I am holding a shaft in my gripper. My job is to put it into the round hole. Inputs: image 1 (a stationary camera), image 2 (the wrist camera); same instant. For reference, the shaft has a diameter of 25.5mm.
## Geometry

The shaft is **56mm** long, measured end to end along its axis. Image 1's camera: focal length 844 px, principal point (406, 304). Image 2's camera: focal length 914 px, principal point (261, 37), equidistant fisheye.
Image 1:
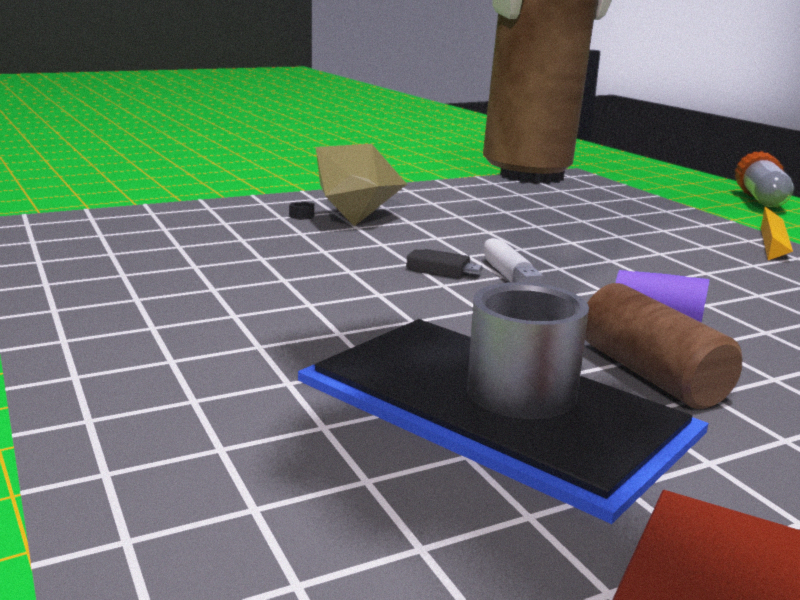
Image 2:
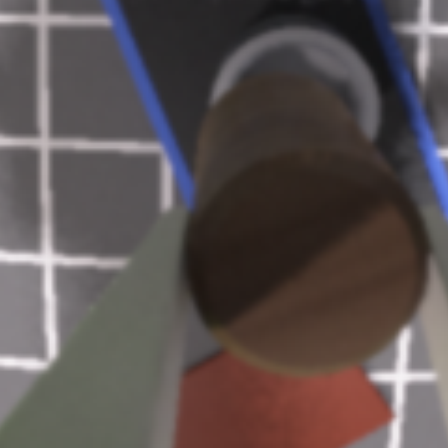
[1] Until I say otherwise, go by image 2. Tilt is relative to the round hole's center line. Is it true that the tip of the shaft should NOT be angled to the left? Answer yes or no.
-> yes
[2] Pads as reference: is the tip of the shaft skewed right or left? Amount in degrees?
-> 3° left
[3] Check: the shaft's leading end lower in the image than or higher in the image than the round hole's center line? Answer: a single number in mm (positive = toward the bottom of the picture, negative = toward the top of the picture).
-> -2.3
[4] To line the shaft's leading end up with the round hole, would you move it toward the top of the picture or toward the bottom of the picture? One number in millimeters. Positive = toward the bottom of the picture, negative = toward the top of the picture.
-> 2.3
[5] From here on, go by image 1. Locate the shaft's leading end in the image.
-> (526, 165)
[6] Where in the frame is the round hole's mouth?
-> (530, 302)
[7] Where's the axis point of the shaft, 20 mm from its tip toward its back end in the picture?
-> (535, 93)
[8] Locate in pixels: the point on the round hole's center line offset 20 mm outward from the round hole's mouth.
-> (536, 238)
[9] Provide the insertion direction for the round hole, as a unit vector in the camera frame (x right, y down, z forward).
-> [-0.04, 0.93, 0.37]
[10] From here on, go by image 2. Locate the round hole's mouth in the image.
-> (295, 111)
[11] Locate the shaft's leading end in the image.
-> (277, 148)
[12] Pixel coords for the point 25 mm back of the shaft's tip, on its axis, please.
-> (289, 191)
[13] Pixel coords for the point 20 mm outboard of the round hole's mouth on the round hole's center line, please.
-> (299, 132)
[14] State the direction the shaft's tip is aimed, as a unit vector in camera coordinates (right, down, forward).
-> [-0.05, -0.11, 0.99]
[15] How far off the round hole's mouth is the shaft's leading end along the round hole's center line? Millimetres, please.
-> 41.7 mm
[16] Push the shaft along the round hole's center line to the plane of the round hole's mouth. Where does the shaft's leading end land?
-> (274, 101)
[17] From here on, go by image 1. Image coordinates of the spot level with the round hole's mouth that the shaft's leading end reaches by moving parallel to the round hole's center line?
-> (514, 301)
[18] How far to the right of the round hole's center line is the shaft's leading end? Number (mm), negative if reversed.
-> -4.9
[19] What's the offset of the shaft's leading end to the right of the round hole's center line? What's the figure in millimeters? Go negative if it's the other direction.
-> -4.9
